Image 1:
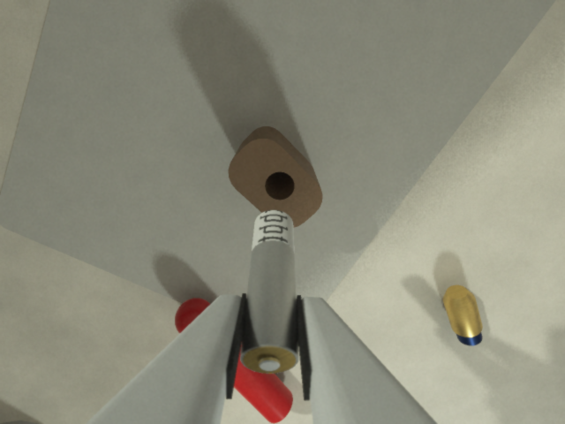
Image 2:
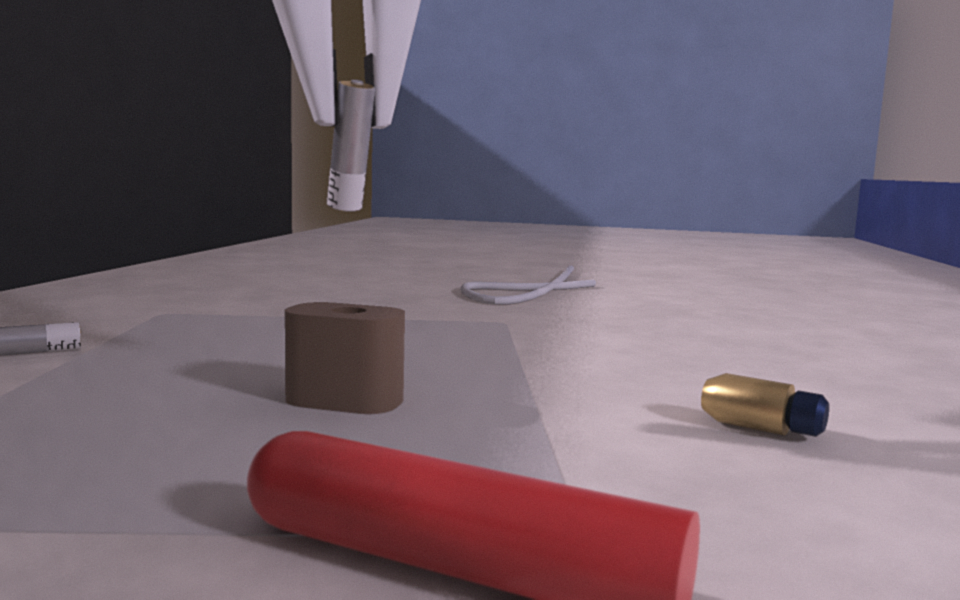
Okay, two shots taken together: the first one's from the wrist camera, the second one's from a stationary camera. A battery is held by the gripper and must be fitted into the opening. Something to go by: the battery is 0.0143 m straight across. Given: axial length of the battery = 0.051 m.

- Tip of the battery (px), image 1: (273,224)
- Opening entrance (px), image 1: (279,186)
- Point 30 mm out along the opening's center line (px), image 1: (279,209)
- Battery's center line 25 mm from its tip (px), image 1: (272,278)
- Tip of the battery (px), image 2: (344,205)
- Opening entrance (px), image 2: (349,310)
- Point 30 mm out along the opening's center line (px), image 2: (349,240)
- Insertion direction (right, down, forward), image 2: [-0.03, 0.99, 0.17]
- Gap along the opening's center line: 44 mm
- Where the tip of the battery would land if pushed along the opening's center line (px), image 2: (343,310)
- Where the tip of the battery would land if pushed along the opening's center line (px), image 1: (275,185)
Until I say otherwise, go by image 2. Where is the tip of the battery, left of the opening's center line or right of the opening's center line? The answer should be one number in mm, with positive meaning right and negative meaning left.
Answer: -2
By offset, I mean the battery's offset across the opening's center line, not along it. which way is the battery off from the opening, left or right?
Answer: left
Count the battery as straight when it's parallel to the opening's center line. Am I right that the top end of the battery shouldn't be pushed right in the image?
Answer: Yes
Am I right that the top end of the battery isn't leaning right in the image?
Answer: No
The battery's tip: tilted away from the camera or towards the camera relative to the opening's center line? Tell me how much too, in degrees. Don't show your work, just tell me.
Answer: Away, 14.4 degrees
